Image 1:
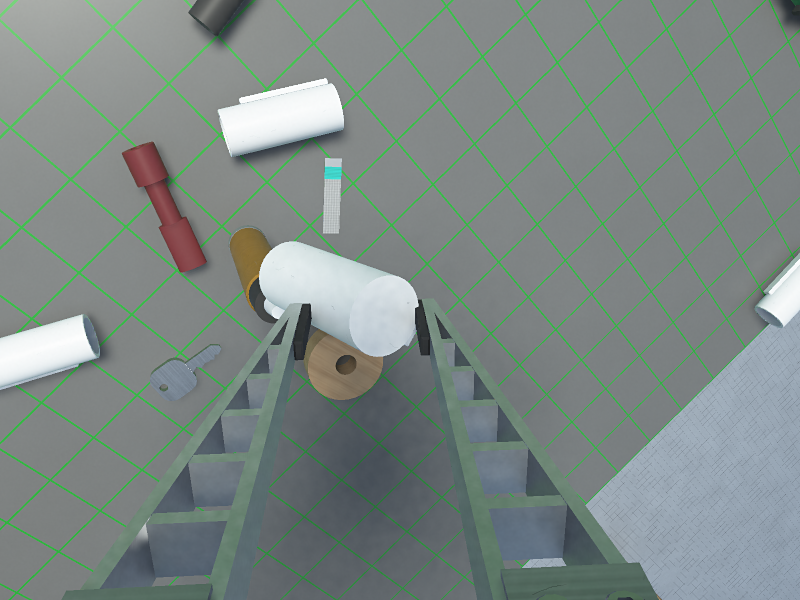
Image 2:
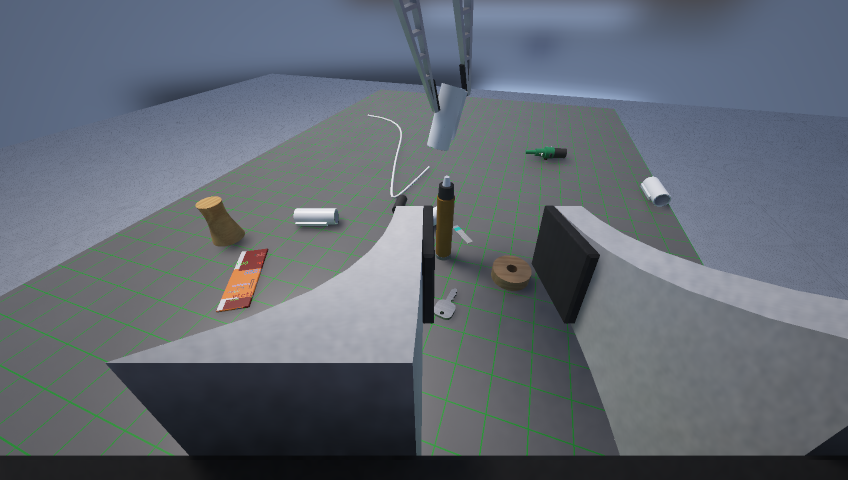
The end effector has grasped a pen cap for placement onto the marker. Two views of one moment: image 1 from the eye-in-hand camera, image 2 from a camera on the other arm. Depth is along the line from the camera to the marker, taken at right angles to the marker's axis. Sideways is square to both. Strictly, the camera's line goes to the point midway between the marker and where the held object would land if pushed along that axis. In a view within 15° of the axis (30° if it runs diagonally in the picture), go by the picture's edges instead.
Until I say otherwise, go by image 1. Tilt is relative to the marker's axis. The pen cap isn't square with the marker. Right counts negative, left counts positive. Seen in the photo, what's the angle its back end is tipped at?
-17°
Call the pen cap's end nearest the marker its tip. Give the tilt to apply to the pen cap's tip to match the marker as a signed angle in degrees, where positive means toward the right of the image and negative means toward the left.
+17°
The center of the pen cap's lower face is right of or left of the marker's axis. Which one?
right
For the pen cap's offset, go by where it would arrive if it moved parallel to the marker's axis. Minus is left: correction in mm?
-8.8 mm
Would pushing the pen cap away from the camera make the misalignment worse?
No
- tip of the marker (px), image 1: [278, 312]
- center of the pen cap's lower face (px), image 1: [290, 274]
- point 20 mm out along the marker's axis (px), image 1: [287, 332]
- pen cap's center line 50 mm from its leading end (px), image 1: [381, 314]
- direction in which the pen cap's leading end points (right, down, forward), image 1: [-0.58, -0.23, 0.78]
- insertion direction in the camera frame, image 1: [-0.31, -0.31, 0.90]
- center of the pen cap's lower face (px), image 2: [437, 147]
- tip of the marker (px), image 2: [446, 176]
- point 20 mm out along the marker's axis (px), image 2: [447, 156]
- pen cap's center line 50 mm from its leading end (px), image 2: [453, 88]
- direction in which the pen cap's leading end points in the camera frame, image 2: [-0.24, 0.84, 0.48]
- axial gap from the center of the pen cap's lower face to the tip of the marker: 21.3 mm
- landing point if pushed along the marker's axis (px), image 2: [437, 168]
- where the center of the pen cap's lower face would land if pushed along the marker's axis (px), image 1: [279, 257]
